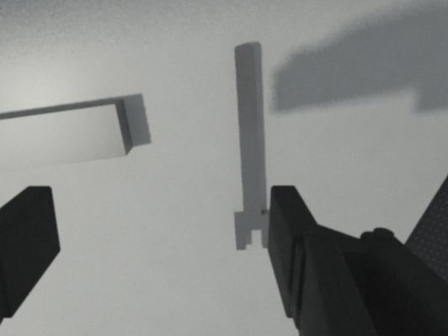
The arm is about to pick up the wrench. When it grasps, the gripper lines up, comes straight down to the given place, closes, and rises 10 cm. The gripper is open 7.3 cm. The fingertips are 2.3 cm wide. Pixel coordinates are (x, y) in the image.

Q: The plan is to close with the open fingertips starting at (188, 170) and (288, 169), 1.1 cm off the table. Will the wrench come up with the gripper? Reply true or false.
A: false
